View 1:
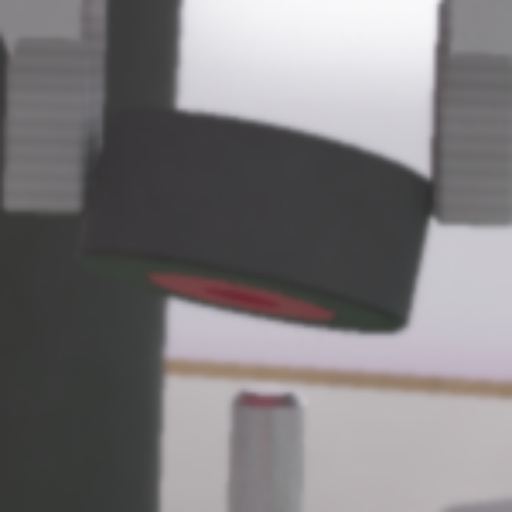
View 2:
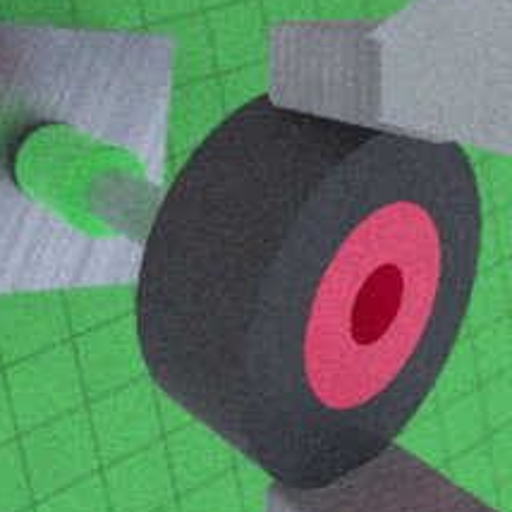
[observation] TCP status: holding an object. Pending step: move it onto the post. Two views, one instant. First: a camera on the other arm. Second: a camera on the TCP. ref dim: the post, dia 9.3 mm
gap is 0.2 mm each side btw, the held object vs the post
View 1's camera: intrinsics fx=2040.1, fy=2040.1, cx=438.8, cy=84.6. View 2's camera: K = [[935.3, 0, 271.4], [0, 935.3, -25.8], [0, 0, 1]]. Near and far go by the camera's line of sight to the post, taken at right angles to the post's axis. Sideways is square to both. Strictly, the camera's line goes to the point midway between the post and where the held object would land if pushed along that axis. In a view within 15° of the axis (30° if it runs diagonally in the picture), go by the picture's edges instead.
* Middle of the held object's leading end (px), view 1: [241, 297]
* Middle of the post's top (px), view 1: [268, 389]
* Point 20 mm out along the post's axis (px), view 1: [274, 227]
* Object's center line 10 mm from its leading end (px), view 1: [259, 219]
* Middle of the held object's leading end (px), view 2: [266, 244]
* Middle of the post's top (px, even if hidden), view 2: [218, 252]
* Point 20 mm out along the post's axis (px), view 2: [297, 296]
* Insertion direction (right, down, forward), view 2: [-0.52, 0.00, 0.86]
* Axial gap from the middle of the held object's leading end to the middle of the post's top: 11.1 mm
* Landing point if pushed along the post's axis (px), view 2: [224, 224]
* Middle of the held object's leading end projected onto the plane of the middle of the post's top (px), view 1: [238, 387]
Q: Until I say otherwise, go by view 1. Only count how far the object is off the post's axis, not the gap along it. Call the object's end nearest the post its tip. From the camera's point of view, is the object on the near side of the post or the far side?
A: The far side.
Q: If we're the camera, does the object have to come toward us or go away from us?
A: toward us
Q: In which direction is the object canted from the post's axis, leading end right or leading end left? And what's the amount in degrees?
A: 10 degrees left
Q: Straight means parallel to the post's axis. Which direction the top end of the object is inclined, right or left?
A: It is inclined to the right.
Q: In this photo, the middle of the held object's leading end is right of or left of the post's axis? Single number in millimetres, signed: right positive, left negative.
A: -3.7
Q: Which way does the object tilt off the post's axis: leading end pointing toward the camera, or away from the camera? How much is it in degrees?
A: 14 degrees toward
